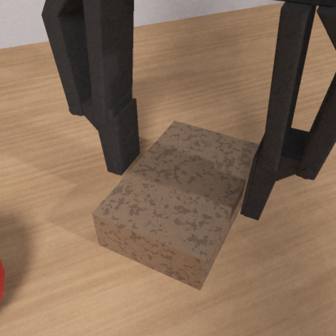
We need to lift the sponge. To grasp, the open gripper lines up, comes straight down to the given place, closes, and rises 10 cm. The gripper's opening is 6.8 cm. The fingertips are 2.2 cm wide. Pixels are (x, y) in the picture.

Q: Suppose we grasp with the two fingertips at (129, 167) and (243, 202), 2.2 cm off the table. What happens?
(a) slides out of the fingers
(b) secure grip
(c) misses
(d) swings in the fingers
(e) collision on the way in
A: b
